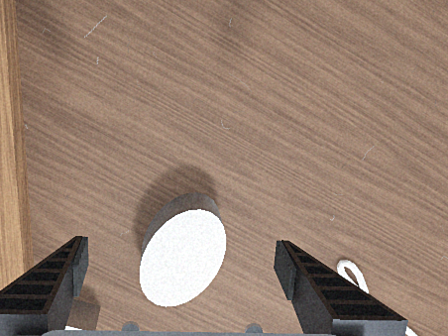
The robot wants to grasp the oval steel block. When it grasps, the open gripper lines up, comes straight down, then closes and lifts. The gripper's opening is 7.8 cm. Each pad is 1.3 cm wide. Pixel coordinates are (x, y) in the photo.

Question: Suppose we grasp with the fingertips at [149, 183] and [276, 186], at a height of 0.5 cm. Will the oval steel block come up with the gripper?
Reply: No.
